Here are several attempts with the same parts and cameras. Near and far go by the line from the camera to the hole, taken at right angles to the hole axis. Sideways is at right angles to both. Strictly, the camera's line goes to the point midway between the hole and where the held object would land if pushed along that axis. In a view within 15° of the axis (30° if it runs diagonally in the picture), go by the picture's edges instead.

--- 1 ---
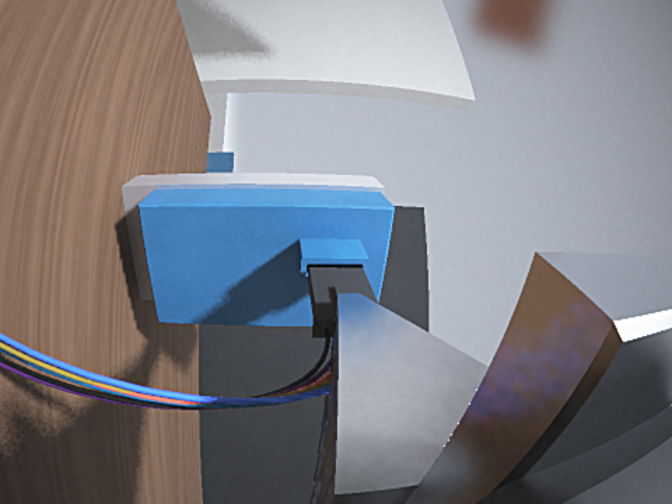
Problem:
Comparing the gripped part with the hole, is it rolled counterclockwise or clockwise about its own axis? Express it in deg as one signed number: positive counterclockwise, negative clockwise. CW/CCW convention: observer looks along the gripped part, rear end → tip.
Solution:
0
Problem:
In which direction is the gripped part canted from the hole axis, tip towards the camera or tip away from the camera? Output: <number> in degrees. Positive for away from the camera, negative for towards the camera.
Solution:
0
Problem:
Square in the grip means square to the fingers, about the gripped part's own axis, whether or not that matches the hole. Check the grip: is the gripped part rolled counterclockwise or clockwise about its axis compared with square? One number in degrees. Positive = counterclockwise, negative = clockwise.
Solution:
0

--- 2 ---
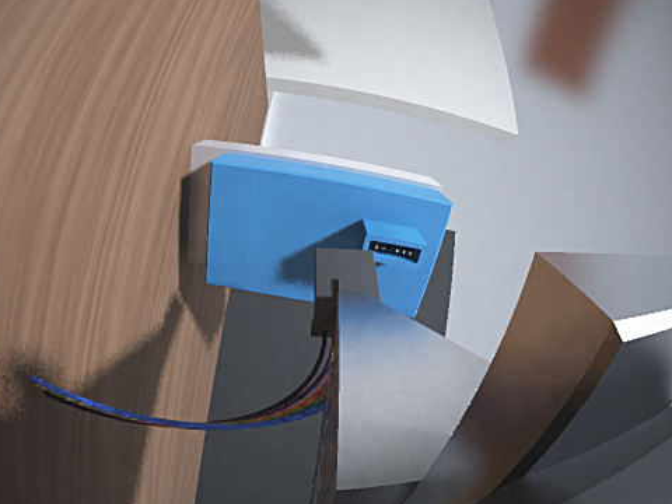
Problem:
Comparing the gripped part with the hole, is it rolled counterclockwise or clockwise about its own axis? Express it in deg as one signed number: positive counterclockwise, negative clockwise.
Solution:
+6
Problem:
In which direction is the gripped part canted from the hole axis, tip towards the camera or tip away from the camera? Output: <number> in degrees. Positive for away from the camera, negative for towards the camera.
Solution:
-19
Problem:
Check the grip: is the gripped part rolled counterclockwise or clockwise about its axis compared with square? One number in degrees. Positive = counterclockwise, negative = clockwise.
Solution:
+1

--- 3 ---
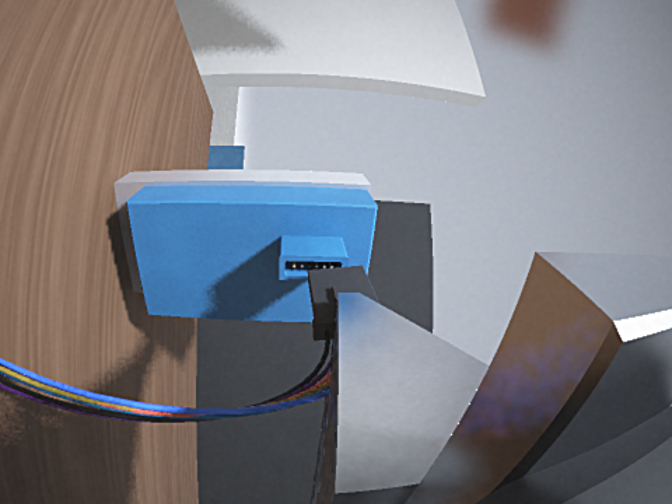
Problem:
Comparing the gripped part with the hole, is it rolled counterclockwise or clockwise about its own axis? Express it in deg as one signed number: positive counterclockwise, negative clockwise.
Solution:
+6
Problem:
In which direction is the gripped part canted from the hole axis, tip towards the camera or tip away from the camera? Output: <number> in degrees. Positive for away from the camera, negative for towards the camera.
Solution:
+1
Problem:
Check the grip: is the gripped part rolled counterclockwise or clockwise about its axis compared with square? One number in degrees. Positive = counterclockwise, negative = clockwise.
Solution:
+6

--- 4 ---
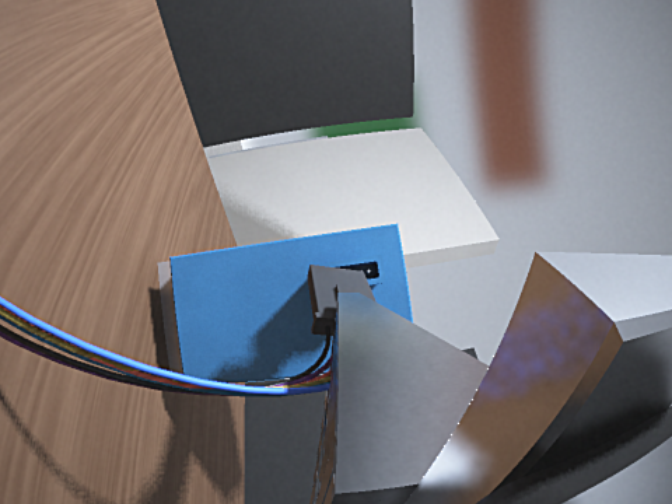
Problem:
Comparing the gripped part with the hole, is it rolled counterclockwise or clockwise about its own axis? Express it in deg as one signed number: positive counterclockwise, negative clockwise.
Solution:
-18
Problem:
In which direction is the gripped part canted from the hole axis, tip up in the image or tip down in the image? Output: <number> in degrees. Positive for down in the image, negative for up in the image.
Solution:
-34
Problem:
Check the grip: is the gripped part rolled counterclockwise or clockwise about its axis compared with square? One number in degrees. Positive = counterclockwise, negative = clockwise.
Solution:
-8

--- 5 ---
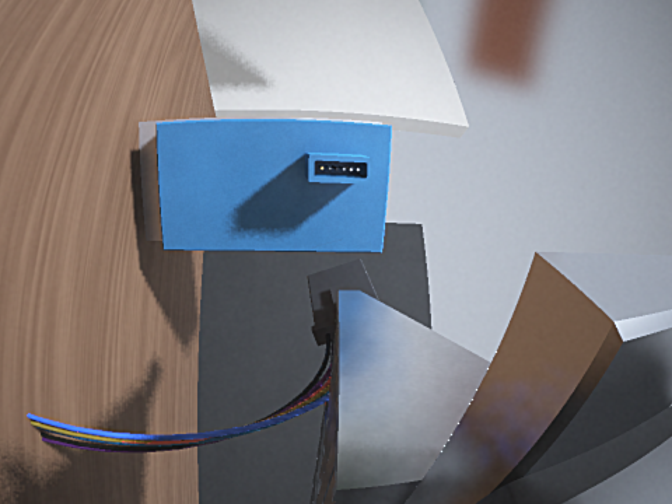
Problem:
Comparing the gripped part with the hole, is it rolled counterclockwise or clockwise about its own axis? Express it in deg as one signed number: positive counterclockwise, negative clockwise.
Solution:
+21
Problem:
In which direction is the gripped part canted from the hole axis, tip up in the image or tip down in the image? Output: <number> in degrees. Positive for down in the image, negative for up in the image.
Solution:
-7
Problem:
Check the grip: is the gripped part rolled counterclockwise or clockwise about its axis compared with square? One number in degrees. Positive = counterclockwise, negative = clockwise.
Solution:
+21
